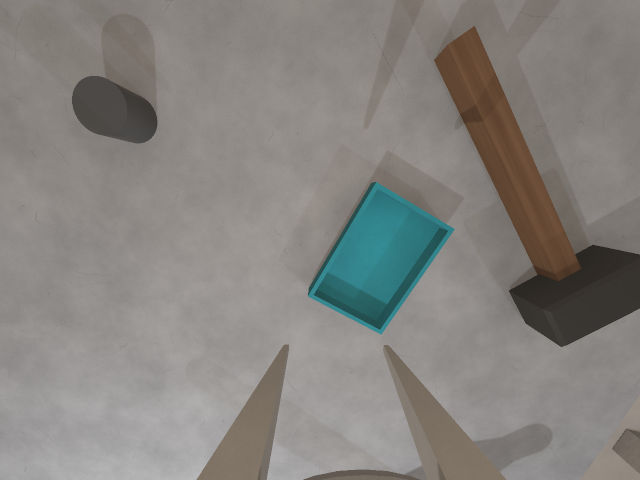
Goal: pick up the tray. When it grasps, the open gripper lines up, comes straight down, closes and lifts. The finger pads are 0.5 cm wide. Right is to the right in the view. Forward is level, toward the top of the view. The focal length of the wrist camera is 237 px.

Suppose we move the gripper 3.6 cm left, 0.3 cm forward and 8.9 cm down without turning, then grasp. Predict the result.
It's held firmly, and lifts cleanly.
